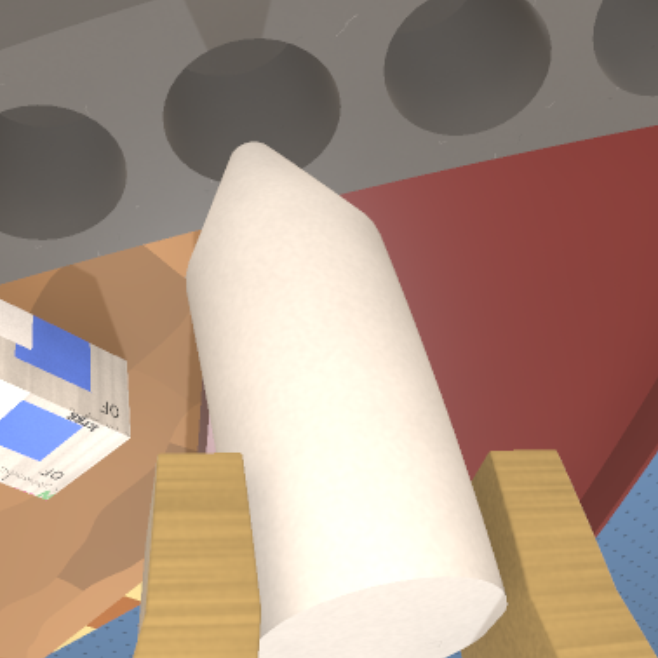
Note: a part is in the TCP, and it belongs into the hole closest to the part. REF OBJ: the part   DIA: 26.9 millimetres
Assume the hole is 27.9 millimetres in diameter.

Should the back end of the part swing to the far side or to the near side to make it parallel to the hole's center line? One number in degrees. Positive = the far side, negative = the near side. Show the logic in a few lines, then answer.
Tip at [251, 159]
50 mm back along its center line: [330, 432]
If it were straight, that would be at [309, 430]
The difference has a component of 6.8 px to the far side
At about 5.0 px/mm, that's 6.8 / 5.0 = 1.4 mm
Its back end leans asin(1.4 / 50) = 2° that way, so its tip points to the near side
=> -2
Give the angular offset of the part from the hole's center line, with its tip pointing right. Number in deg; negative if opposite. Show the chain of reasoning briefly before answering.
Tip at [251, 159]
50 mm back along its center line: [330, 432]
If it were straight, that would be at [309, 430]
The difference has a component of 21.0 px right
At about 8.69 px/mm, that's 21.0 / 8.69 = 2.4 mm
Its back end leans asin(2.4 / 50) = 3° that way, so its tip points left
=> -3
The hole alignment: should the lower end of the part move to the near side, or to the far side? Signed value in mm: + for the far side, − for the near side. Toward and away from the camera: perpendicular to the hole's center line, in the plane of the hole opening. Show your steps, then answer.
Tip at [251, 159], hole at [252, 115]
Gap along the axis ≈ 8.4 mm
Pushed straight in, it lands at [244, 127]
Its miss has a component of 9.9 px to the far side
Scale that way ≈ 5.17 px/mm
Offset = 9.9 / 5.17 = 1.9 mm
=> -1.9
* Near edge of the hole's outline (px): [233, 41]
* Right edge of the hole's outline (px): [339, 96]
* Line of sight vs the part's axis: 40°
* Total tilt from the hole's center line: 3°
